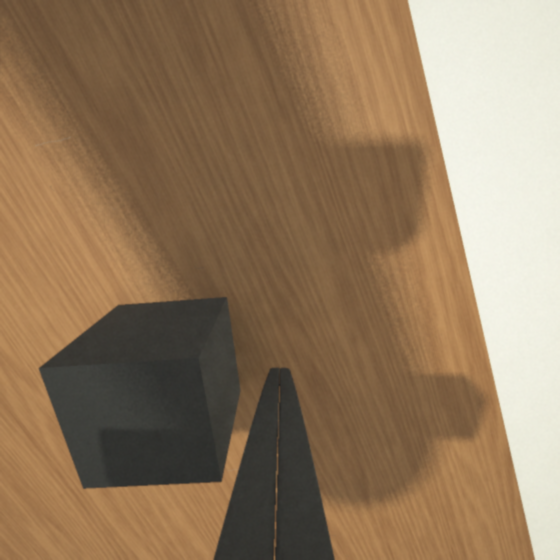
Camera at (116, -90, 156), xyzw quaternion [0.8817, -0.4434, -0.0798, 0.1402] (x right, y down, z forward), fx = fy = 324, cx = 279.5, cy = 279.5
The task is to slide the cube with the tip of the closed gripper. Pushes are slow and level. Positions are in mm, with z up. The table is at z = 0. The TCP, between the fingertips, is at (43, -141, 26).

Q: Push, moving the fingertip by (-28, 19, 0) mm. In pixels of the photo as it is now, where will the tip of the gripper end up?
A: (214, 390)

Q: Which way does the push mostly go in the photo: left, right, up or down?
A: left

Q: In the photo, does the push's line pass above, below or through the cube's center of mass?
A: Below it

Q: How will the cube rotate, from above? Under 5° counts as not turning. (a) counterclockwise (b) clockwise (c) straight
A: b
